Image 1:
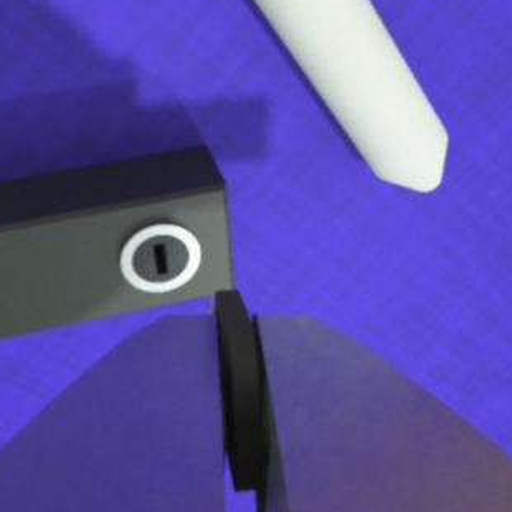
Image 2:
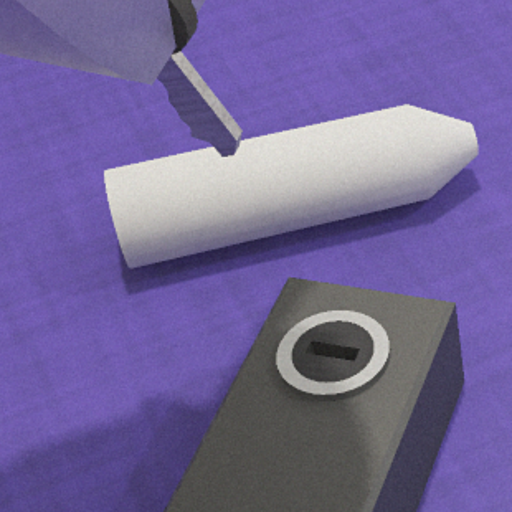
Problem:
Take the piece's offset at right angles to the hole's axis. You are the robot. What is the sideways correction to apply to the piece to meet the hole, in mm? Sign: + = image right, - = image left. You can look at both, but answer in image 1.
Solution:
-7.2 mm

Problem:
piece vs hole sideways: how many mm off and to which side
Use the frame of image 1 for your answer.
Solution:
7.2 mm, right

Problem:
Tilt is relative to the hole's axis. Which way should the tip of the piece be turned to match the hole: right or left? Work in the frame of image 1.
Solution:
Left

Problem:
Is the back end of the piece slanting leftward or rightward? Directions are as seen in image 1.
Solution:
It slants leftward.

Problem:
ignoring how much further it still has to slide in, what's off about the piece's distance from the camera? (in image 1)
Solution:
it's too close

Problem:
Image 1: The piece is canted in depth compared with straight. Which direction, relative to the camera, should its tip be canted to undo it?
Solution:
Toward the camera

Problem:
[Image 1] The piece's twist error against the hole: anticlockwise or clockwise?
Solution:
The twist error is clockwise.
